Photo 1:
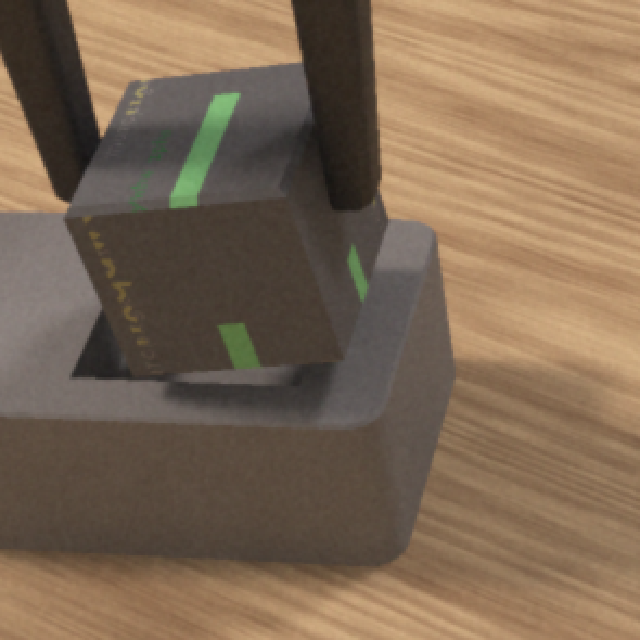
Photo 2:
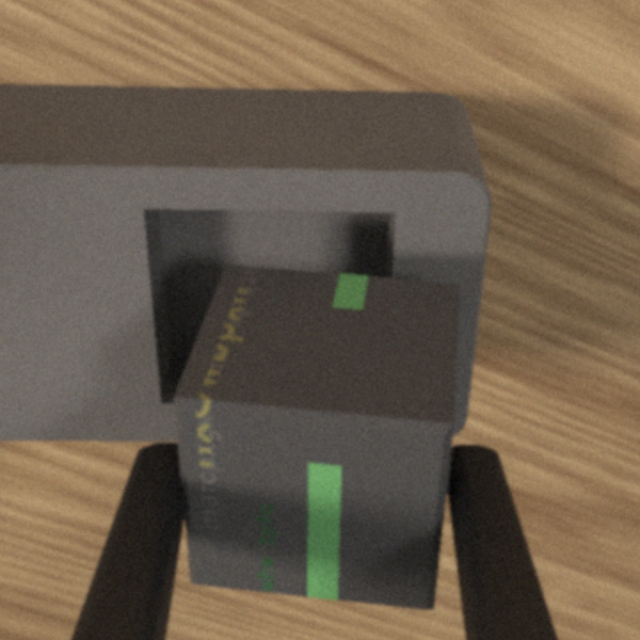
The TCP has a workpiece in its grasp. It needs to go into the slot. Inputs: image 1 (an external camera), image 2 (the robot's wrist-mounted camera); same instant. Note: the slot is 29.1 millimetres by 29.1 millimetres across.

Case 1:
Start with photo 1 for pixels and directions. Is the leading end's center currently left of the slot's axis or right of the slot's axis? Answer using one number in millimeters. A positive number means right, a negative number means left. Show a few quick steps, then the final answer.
Leading end at [265, 302], slot at [213, 307]
Gap along the axis ≈ 4.2 mm
Pushed straight in, it lands at [271, 329]
Its miss has a component of 51.6 px right
Scale that way ≈ 8.07 px/mm
Offset = 51.6 / 8.07 = 6.4 mm
=> 6.4

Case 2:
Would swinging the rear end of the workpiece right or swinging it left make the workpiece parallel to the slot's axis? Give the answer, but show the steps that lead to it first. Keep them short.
Leading end at [265, 302]
20 mm back along its center line: [214, 166]
If it were straight, that would be at [236, 163]
The difference has a component of 21.9 px left
At about 8.66 px/mm, that's 21.9 / 8.66 = 2.5 mm
Its rear end leans asin(2.5 / 20) = 7° that way, so its leading end points right
=> right

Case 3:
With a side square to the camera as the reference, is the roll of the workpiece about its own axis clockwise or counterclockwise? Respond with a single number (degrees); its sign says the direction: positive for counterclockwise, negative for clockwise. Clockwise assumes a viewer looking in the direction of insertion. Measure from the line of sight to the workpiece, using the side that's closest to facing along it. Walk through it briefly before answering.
Across its leading end, its midline runs from [170, 310] to [362, 294]
Square to the camera, that would run from [168, 337] to [362, 266]
So it's rolled about 26° clockwise
=> -26

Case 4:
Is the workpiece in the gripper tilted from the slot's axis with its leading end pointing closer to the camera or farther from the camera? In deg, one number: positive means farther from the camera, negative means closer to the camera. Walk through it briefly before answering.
If it were straight, the workpiece would be seen about 54° from end-on
It's seen about 56° from end-on
Its rear end leans 56 - 54 = 2° farther from the camera, so its leading end points closer to the camera
=> -2

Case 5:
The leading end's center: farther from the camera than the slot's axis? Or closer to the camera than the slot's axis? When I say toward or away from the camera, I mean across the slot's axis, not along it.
closer

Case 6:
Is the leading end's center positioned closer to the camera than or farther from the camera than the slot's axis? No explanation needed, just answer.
closer
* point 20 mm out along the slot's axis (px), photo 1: [182, 173]
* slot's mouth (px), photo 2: [272, 313]
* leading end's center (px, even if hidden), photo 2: [340, 360]
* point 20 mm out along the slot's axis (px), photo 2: [262, 424]
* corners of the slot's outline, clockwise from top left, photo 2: [143, 208], [396, 212], [385, 404], [161, 403]
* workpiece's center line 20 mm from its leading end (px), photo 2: [317, 481]
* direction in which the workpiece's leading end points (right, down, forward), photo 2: [0.10, -0.52, 0.84]
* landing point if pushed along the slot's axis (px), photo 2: [340, 339]
